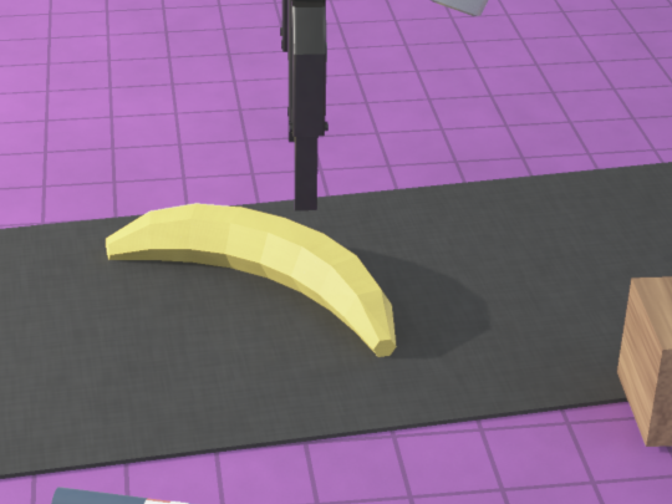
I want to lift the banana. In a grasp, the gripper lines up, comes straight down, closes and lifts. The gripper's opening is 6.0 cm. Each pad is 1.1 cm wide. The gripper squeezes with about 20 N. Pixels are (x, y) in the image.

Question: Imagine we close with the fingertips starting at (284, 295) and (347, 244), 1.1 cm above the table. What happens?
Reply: It's held firmly, and lifts cleanly.
